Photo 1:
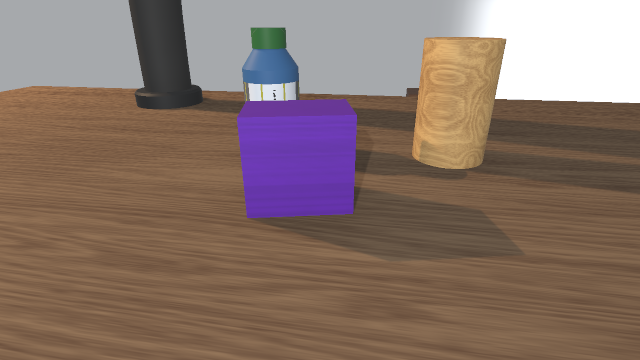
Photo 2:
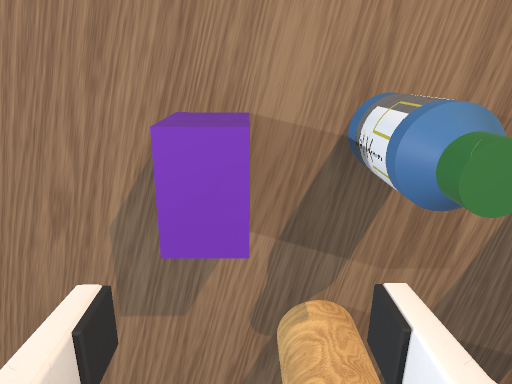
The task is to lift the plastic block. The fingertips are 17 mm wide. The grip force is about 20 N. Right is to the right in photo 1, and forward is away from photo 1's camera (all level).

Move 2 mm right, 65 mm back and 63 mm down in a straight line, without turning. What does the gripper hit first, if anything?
Nothing
